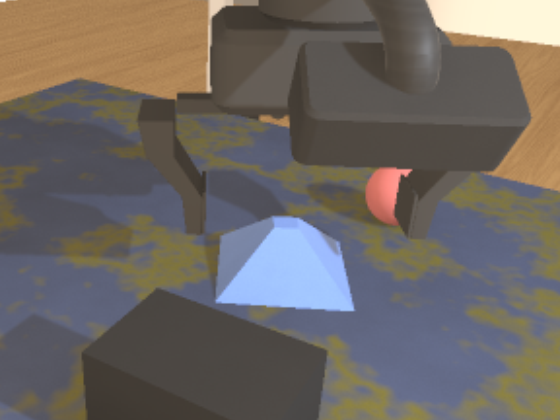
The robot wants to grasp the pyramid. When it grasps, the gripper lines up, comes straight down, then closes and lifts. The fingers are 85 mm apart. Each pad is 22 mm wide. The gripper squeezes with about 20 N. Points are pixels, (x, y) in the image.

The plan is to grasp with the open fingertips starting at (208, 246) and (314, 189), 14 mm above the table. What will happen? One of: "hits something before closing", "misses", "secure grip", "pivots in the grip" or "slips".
slips
